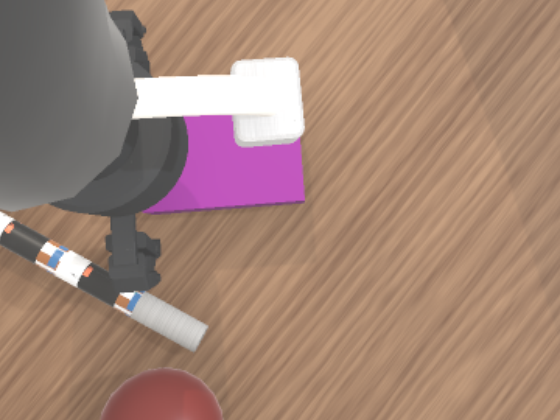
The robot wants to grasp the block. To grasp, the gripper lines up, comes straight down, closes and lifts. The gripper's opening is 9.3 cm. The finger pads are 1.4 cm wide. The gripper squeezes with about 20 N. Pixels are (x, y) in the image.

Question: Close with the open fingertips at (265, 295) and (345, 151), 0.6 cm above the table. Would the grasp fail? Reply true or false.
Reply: true
